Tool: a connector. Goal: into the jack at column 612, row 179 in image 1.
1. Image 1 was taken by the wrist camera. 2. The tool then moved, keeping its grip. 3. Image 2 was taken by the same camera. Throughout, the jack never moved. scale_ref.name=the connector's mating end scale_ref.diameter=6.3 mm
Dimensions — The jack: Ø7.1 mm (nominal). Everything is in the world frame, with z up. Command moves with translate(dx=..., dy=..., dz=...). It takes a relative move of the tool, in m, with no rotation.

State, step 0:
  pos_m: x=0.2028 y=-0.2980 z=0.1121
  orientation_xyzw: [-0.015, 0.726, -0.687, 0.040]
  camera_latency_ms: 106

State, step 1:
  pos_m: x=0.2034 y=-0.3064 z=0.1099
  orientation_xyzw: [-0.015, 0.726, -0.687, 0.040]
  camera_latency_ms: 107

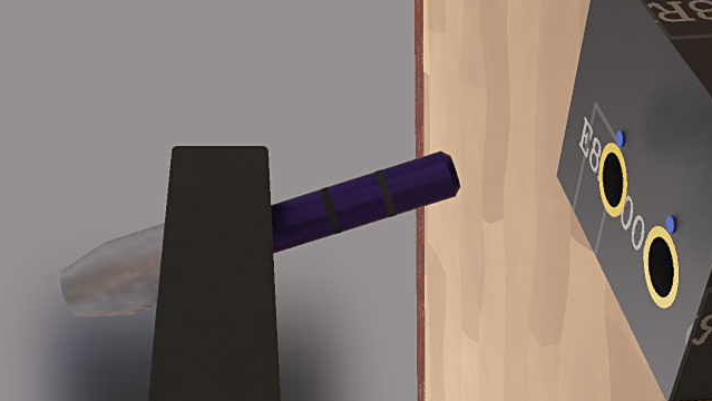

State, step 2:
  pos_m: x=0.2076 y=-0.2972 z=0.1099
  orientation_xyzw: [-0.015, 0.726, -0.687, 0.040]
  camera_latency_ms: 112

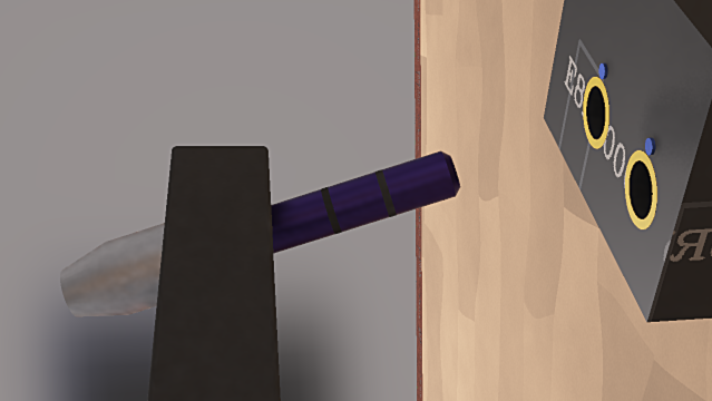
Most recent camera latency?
112 ms

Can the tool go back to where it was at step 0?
translate(dx=-0.0048, dy=-0.0008, dz=0.0022)
